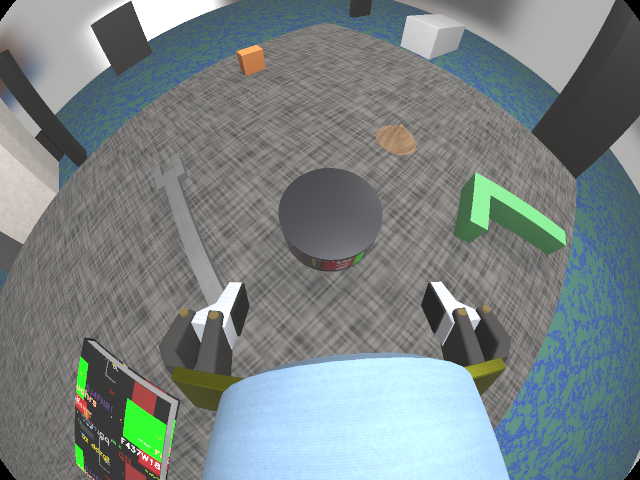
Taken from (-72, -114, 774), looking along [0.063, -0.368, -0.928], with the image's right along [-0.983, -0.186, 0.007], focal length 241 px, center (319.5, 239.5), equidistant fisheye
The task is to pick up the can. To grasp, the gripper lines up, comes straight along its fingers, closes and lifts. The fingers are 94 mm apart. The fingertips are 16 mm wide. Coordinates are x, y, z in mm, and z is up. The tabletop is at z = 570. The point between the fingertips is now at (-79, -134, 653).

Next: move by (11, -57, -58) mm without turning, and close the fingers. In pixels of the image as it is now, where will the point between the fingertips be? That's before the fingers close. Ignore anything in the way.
(330, 235)

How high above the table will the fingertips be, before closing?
25 mm

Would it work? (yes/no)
yes

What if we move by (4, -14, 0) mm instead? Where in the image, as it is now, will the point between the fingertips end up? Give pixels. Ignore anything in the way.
(334, 269)

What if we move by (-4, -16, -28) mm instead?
(344, 279)

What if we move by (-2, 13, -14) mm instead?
(335, 323)

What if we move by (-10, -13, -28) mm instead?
(353, 286)
